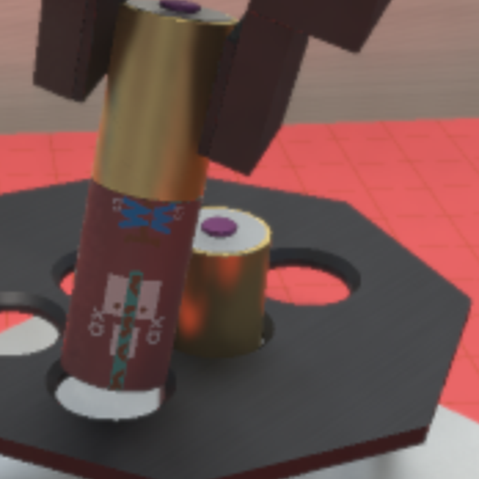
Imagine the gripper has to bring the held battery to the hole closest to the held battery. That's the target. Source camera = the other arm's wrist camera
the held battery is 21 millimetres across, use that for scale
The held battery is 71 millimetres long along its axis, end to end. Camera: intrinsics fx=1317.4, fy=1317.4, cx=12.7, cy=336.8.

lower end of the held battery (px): [113, 370]
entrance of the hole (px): [110, 380]
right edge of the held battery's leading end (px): [166, 379]
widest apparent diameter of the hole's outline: 111 px
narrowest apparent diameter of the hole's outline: 62 px
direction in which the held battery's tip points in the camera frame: [-0.14, 0.92, 0.38]
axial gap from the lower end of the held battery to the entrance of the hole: 3.3 mm
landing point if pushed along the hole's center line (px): [112, 384]
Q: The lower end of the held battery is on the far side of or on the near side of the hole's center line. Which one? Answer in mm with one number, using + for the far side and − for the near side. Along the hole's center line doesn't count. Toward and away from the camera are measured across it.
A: -1.4
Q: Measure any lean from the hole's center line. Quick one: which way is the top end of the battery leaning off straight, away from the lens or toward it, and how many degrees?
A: Away from the lens, 10°
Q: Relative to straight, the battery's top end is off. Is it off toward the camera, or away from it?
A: away
